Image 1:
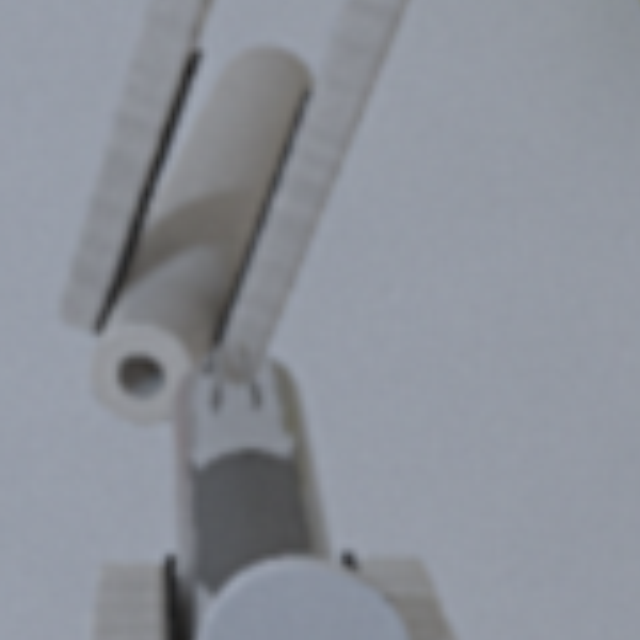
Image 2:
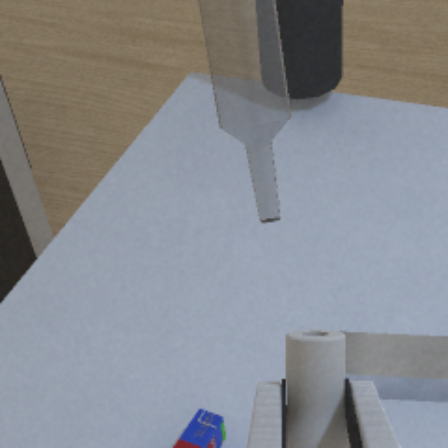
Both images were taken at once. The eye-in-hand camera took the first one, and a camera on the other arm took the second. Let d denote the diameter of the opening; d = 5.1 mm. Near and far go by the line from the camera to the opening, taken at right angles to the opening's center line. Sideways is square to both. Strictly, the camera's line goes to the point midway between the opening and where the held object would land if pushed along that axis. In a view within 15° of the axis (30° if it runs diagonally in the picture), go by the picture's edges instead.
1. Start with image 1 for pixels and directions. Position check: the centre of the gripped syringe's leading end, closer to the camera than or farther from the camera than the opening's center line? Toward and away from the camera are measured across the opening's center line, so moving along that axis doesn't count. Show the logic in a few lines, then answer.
Image 1: tip at x=231, y=356, opening at x=141, y=376
Image 2: tip at x=270, y=220, opening at x=315, y=333
Let g be the gap along the axis, d the offset away from image 1's camera, and s the offset to the right in image 1
s ≈ 7.3 mm
In image 1 it looks -5.0 mm out along the axis: 0.45 g + 0.89 d - 0.03 s = -5.0
In image 2 it looks 18.3 mm out along the axis: 0.99 g + 0.17 d = 18.3
Solving: g = 21.3 mm, d = -16.1 mm
Answer: Closer

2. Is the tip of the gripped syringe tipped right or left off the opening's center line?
Left

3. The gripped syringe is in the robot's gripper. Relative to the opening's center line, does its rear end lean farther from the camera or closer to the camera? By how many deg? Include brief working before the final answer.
Tip at x=231, y=356
50 mm back along its center line: x=256, y=576
If it were straight, that would be at x=127, y=639
The difference has a component of 98.8 px closer to the camera
At about 12.15 px/mm, that's 98.8 / 12.15 = 8.1 mm
Its rear end leans asin(8.1 / 50) = 9° that way, so its tip points farther from the camera
Answer: 9° closer

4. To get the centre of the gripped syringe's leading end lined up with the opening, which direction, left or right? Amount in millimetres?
7.3 mm left

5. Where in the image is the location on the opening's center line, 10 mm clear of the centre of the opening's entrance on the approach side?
x=122, y=417

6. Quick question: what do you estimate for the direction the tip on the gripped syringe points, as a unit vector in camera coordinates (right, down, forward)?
[-0.02, -0.36, 0.93]

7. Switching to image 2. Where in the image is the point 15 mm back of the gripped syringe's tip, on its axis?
x=255, y=124

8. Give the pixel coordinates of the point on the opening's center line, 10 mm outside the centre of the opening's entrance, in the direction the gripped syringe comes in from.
x=315, y=280

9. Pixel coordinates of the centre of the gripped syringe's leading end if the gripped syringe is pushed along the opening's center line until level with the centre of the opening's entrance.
x=271, y=349

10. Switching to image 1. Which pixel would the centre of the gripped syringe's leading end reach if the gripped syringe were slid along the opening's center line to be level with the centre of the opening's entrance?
x=263, y=270
